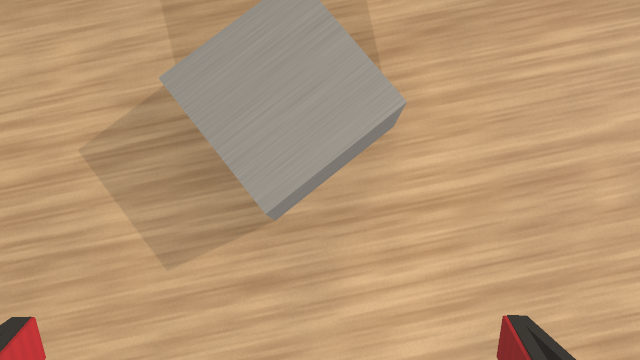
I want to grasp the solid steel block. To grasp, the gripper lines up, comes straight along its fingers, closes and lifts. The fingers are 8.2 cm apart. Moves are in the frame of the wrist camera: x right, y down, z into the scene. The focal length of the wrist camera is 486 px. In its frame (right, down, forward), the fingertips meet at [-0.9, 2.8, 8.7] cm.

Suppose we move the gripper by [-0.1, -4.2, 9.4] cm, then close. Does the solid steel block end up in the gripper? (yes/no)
no

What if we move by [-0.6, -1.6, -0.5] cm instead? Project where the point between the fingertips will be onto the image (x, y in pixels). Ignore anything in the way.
[231, 253]

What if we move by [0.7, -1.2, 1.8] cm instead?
[310, 256]
